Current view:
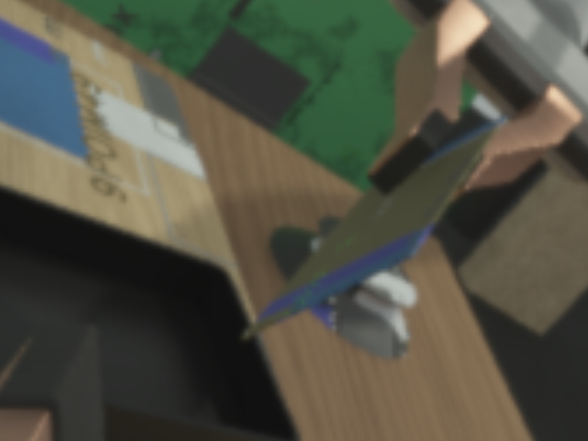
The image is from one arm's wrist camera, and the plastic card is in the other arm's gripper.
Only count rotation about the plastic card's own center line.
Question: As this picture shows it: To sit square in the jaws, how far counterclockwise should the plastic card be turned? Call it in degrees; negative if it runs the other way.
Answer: 12
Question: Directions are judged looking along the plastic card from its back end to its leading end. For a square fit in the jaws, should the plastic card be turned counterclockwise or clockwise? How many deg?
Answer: 12 deg clockwise
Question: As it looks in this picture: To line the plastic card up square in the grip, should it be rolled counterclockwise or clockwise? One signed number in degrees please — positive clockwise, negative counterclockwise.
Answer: -12
